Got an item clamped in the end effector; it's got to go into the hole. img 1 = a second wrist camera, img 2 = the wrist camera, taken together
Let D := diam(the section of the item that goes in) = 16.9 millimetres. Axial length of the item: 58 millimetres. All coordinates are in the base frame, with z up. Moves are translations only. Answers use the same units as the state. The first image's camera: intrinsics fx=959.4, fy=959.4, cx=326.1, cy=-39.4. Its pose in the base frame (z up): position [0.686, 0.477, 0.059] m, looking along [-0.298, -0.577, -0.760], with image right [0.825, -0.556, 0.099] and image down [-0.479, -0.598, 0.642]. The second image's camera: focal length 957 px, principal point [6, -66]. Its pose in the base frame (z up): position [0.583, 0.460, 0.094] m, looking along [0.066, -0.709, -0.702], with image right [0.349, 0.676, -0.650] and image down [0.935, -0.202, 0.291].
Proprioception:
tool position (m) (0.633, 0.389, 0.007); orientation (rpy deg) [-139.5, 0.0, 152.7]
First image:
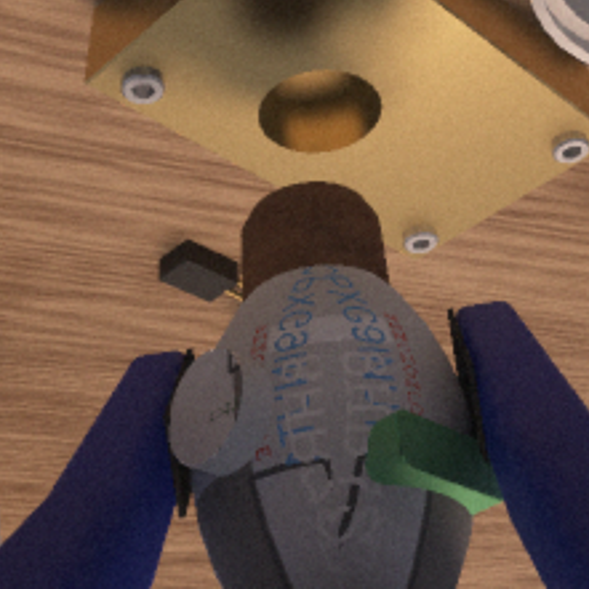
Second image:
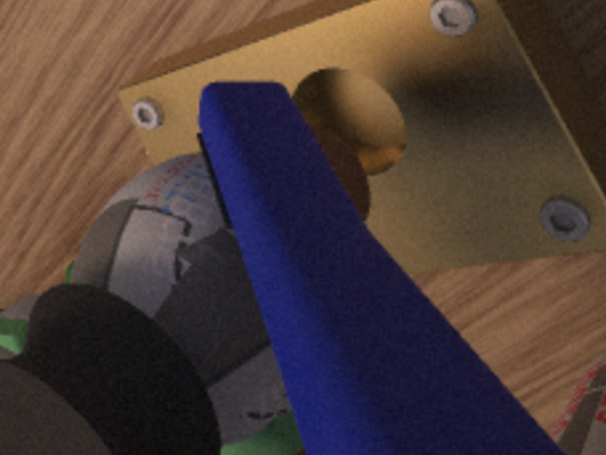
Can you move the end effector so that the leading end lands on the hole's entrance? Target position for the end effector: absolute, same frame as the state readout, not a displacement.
(0.634, 0.385, -0.012)
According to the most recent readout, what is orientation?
[-139.5, 0.0, 152.7]
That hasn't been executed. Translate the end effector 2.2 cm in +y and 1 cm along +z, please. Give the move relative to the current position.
(0.000, 0.022, 0.010)
